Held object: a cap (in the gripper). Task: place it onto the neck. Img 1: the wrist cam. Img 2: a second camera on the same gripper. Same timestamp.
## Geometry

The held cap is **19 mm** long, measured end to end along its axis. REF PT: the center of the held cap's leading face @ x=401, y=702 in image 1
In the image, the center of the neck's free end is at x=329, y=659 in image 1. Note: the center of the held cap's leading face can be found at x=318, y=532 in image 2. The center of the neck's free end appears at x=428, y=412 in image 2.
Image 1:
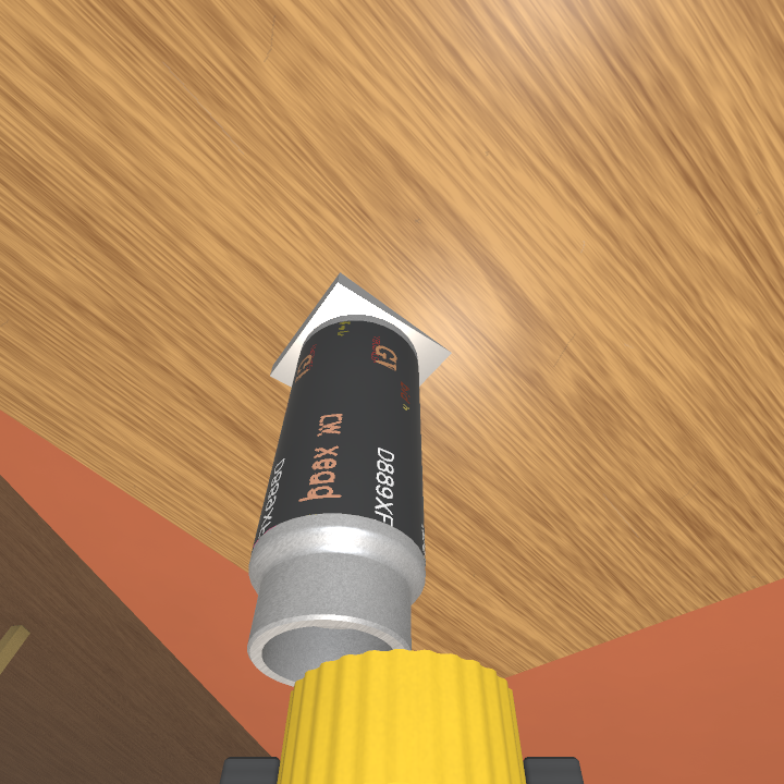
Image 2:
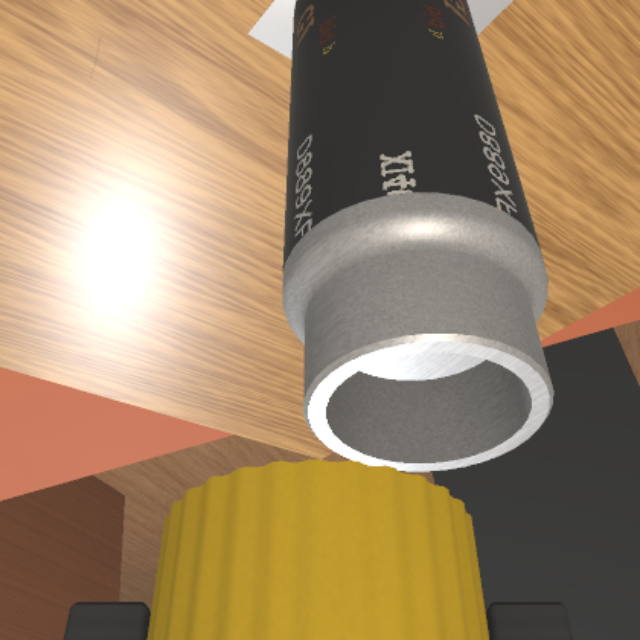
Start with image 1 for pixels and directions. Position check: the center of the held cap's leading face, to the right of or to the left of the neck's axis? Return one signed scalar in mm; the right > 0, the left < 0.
14.9
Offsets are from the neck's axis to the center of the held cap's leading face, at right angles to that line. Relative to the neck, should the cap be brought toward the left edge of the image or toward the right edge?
It should be brought toward the left edge.
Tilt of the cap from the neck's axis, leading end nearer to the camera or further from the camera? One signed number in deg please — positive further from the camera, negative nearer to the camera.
1.1
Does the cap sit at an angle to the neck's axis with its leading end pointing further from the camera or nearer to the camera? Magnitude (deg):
Further, 1.1 degrees
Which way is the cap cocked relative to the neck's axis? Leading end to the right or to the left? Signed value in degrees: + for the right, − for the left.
-0.1
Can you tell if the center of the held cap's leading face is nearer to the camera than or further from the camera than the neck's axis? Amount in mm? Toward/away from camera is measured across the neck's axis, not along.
Nearer, 10.1 mm
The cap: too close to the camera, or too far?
Too close
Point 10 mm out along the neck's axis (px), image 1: x=324, y=709
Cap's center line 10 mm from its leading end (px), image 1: x=401, y=763
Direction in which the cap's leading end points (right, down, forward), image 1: [0.00, -0.63, 0.78]
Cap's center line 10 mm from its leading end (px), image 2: x=318, y=617
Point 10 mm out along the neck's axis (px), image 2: x=436, y=484
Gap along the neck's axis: 12.2 mm
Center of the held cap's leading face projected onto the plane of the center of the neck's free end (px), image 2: x=318, y=445
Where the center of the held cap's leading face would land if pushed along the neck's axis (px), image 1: x=401, y=639
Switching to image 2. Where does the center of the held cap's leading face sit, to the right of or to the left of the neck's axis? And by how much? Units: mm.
Left, 16.2 mm
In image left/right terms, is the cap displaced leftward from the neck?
Yes
